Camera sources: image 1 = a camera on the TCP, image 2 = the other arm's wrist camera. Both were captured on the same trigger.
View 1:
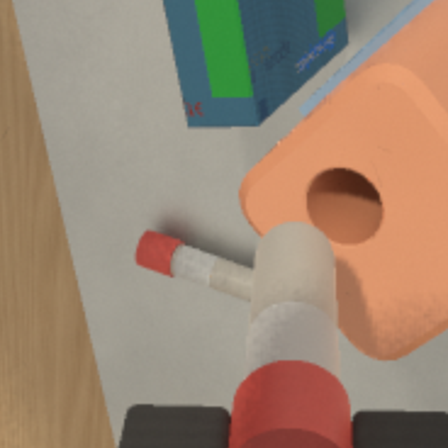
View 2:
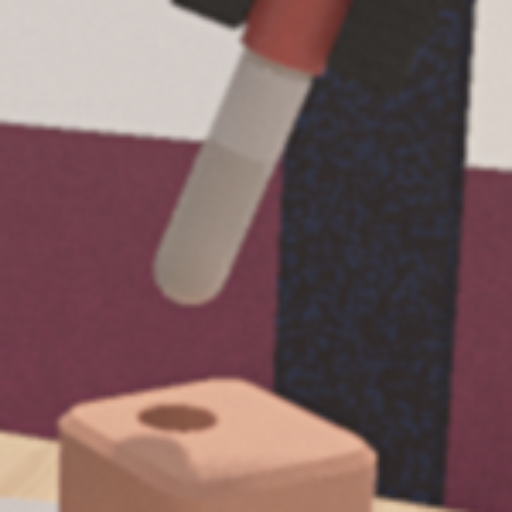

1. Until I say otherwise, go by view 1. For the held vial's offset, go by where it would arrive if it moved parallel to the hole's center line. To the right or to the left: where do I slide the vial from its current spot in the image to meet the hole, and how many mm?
To the right, 0.7 mm

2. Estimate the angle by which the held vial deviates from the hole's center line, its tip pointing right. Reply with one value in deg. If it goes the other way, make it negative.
-20

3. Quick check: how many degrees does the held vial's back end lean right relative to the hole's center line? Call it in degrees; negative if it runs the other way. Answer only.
20

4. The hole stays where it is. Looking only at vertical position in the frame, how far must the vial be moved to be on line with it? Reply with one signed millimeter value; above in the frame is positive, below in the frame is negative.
-1.8 mm

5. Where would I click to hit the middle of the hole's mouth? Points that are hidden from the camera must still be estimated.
[343, 208]

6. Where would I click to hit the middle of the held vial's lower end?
[295, 244]

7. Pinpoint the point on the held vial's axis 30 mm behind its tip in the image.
[291, 392]

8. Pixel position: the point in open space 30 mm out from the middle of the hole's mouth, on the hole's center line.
[248, 324]

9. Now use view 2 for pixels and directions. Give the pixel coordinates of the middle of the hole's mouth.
[176, 417]

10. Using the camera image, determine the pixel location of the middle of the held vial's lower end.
[177, 298]

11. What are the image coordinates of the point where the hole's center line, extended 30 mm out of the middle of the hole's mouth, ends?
[184, 182]

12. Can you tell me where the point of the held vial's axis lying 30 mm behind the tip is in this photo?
[271, 78]

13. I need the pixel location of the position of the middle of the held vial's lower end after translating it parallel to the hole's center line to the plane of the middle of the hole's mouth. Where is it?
[173, 411]

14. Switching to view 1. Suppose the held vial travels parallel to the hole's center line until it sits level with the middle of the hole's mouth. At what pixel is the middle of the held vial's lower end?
[338, 193]

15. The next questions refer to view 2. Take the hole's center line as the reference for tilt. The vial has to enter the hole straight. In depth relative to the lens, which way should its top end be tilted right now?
Away from the lens

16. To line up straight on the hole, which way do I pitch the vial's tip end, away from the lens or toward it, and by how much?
Toward the lens, 3°
